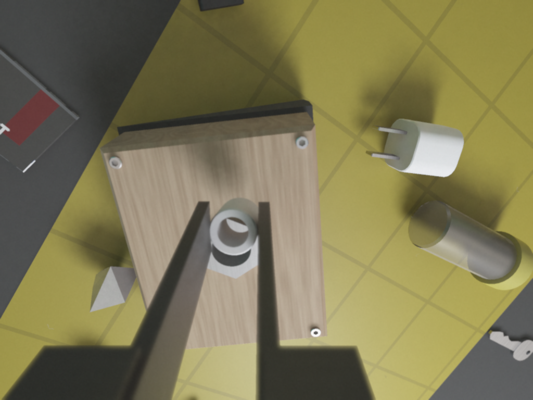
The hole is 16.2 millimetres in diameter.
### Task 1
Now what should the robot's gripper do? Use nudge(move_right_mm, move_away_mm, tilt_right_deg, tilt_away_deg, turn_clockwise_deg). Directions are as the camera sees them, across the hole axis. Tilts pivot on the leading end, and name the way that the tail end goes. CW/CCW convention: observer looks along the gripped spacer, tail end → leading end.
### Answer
nudge(-1.9, 18.7, 7, 9, 0)
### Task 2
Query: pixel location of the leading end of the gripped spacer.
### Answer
[240, 218]
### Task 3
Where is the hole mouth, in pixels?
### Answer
[231, 249]
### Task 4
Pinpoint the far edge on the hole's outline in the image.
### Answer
[228, 266]
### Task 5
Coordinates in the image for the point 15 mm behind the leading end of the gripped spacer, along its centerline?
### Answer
[233, 231]
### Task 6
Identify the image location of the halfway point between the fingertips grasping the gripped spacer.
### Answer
[234, 226]
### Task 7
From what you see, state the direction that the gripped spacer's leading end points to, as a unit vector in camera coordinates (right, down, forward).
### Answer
[0.08, -0.22, 0.97]
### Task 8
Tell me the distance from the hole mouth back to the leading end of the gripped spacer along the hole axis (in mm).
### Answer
9.2 mm
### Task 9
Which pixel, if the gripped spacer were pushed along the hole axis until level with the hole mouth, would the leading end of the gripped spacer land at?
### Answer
[241, 208]
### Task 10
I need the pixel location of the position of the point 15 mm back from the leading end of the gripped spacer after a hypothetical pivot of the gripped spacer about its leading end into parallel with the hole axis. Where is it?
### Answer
[238, 238]
